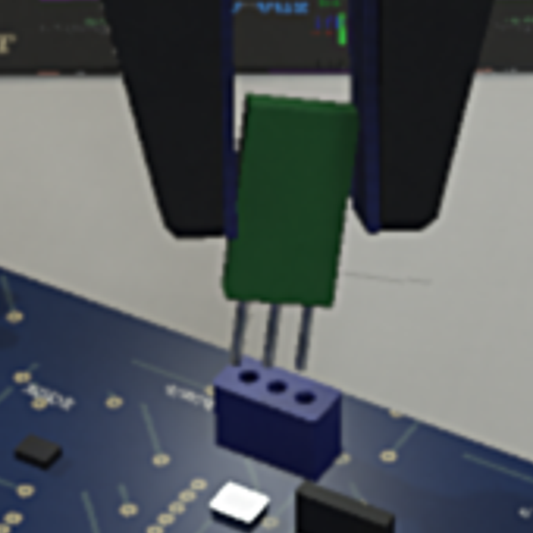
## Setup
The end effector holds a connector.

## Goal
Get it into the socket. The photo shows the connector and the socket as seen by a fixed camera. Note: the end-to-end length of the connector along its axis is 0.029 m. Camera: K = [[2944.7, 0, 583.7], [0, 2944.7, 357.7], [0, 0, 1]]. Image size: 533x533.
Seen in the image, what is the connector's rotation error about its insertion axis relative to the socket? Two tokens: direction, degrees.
anticlockwise 37

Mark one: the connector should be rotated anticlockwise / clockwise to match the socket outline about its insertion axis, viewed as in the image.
clockwise

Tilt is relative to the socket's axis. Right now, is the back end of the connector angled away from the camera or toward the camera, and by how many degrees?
Away from the camera, 19 degrees

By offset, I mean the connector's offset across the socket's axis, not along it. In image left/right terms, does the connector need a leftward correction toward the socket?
No

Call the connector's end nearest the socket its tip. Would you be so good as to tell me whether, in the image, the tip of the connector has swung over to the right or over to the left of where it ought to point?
It has swung 9° over to the left.
